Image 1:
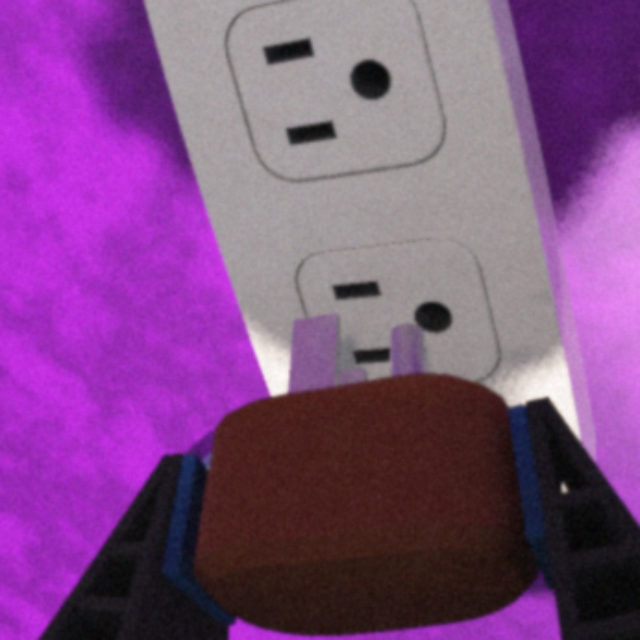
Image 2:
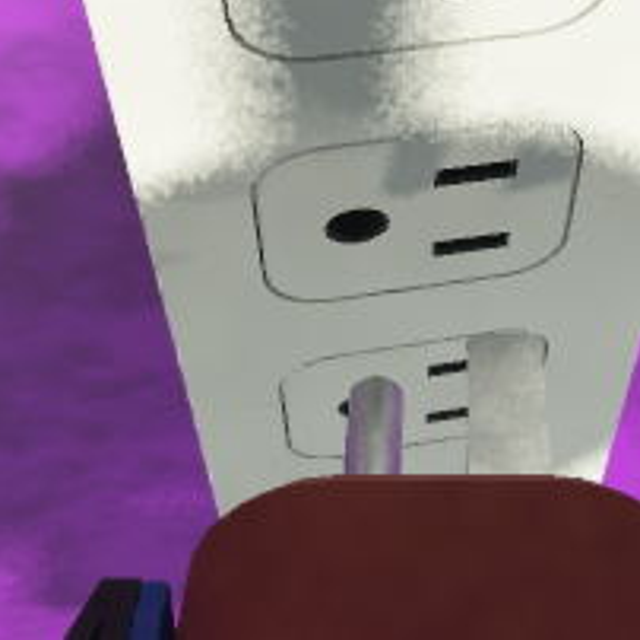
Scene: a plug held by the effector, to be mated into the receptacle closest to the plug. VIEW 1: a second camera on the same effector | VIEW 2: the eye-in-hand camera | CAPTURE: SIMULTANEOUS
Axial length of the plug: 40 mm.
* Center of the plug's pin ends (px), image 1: x=366, y=339
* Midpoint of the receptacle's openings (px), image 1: x=397, y=321
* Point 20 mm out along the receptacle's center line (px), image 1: x=366, y=396
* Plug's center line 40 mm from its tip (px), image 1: x=366, y=598
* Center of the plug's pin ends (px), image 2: x=443, y=391
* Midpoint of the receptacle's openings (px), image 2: x=419, y=217
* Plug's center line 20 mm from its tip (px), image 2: x=443, y=625
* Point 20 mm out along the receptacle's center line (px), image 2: x=455, y=443
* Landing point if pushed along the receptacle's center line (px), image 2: x=420, y=247
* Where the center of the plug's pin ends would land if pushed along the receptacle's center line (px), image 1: x=387, y=292
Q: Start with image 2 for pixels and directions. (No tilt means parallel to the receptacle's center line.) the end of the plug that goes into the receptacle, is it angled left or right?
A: right
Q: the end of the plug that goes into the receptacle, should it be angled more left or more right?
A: left
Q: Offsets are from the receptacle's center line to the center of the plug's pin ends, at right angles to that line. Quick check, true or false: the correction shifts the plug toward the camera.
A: True
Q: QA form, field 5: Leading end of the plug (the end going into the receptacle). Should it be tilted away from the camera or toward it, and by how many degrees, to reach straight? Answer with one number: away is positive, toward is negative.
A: -19°
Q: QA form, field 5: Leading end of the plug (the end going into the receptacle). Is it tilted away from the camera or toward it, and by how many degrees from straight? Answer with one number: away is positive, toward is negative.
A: 19°
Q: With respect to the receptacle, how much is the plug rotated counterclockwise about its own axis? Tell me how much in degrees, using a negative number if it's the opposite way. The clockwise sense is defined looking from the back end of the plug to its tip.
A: 0
